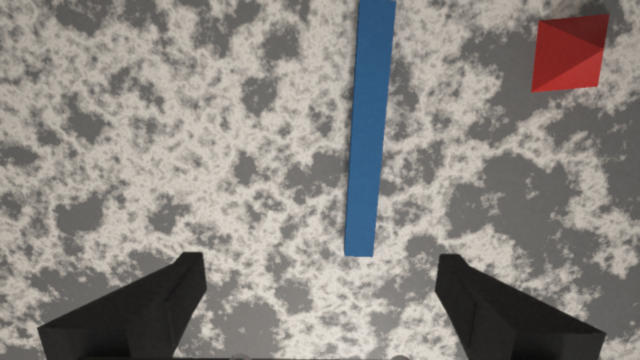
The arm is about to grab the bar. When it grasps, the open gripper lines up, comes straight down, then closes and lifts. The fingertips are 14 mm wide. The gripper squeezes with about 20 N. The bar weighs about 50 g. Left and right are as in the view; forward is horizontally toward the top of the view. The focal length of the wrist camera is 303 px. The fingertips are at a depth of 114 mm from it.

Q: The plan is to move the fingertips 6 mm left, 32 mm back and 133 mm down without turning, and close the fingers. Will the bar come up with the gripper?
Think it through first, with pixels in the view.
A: Open fingertips: (262, 213) and (367, 214)
Their height above the table: 5 mm
Way in: a finger hits the bar at (377, 208).
Answer: No

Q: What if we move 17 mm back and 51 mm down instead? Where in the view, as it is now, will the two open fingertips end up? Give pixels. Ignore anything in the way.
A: (242, 245) and (399, 246)

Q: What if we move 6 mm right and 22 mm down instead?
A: (236, 243) and (432, 245)
